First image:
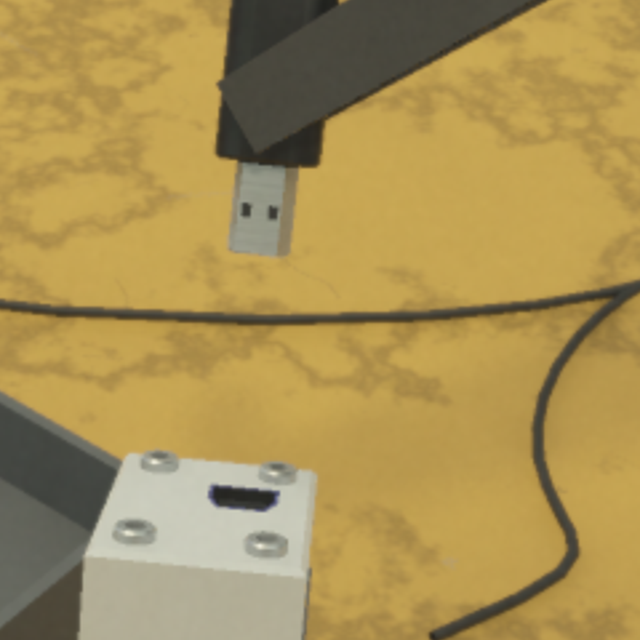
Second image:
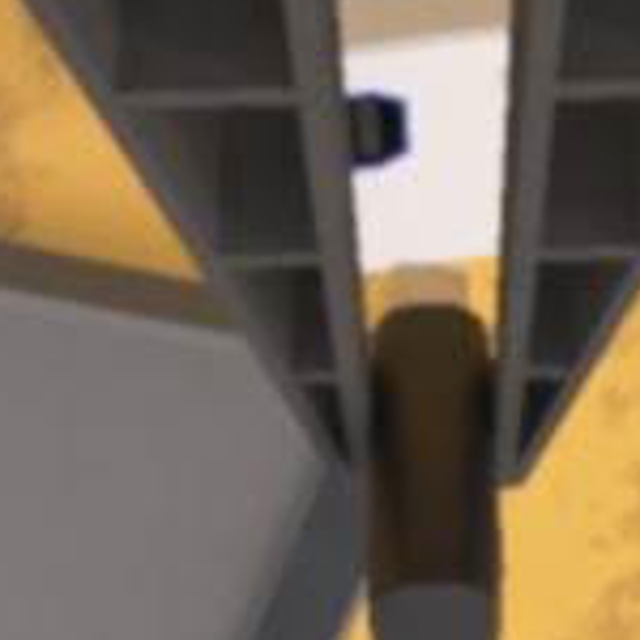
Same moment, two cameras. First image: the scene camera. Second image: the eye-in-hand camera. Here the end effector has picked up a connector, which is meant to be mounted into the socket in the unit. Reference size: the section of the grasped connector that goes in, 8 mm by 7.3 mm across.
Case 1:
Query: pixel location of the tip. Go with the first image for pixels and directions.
(257, 253)
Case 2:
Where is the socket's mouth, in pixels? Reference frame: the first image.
(242, 498)
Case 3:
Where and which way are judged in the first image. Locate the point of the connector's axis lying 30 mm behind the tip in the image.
(282, 26)
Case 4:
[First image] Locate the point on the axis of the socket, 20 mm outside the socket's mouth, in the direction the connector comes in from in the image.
(254, 357)
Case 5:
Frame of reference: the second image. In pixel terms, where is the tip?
(429, 298)
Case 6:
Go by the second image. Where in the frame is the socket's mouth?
(369, 131)
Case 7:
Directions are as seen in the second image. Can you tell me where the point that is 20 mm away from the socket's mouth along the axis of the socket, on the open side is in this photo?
(396, 219)
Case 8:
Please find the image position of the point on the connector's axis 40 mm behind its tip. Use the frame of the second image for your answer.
(434, 555)
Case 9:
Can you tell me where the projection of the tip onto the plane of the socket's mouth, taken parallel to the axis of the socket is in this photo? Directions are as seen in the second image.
(378, 136)
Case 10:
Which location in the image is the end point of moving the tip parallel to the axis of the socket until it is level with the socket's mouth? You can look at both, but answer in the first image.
(236, 500)
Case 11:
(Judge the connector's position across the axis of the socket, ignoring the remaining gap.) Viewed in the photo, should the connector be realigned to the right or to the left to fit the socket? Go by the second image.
Left
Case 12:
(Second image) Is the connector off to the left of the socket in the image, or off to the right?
It's off to the right.
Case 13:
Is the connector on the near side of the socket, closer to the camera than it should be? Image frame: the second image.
No
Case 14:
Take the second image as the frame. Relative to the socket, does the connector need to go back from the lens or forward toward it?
Forward toward the lens, 0.9 mm.
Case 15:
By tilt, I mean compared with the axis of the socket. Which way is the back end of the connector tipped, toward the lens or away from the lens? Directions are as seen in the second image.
Toward the lens
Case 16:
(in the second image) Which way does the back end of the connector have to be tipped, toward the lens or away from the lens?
Away from the lens
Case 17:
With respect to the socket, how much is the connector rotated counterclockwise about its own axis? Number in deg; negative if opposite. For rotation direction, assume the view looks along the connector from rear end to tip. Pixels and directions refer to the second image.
-3
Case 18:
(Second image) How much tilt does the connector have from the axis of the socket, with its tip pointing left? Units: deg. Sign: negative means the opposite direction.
-8
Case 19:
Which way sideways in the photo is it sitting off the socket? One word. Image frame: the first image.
left
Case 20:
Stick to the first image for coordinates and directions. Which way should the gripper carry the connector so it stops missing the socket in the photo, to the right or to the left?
It should carry it to the right.
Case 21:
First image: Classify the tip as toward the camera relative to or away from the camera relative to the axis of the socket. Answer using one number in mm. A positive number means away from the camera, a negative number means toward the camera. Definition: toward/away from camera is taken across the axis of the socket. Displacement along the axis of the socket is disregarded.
-0.9
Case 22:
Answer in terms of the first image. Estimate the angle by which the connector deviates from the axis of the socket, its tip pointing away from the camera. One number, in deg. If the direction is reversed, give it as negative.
-9
